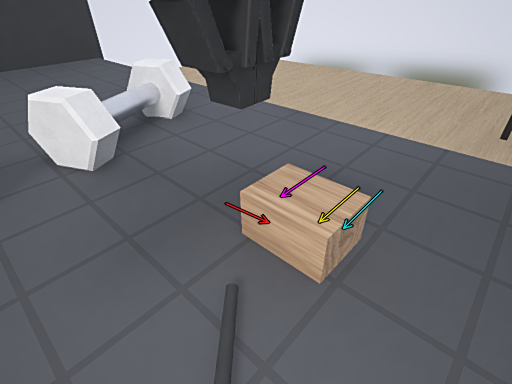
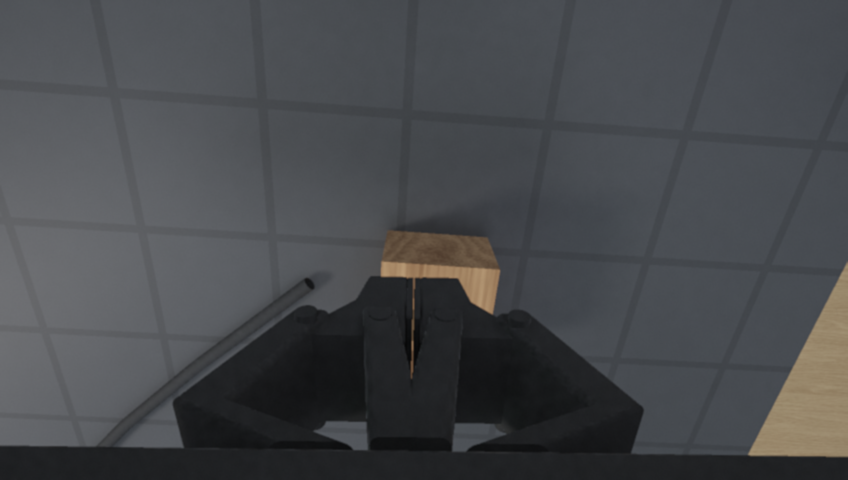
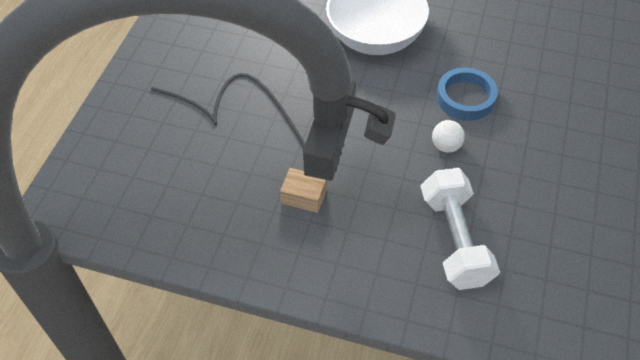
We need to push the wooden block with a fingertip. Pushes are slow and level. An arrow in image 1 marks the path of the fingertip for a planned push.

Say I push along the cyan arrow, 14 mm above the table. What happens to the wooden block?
It slides, and turns clockwise by about 40° (seen from above).
